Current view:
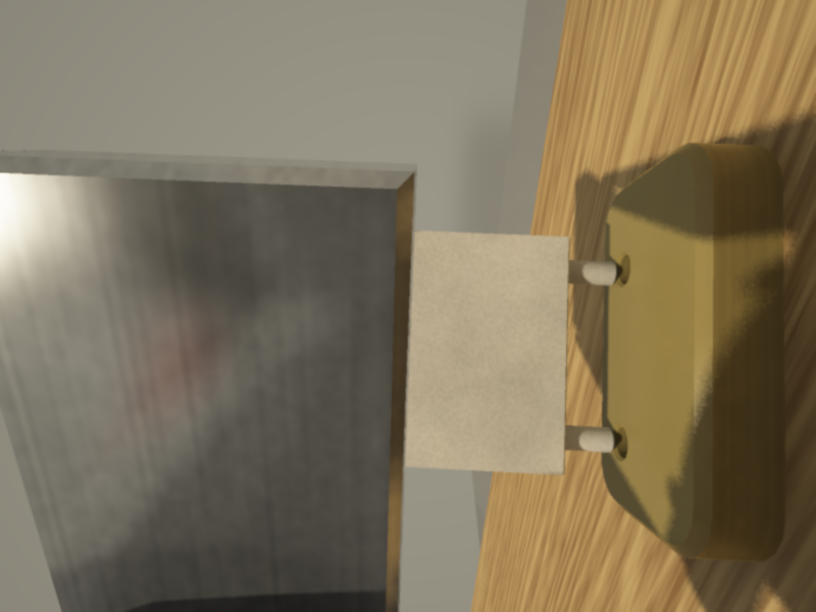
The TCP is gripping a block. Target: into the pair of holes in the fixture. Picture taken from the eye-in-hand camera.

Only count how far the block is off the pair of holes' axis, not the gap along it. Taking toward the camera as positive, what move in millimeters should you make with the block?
4.4 mm
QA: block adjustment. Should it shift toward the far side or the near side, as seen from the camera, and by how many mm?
Near side, 4.4 mm
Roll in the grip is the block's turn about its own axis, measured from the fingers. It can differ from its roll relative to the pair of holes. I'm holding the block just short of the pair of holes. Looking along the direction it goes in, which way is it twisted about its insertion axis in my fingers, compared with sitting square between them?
Counterclockwise
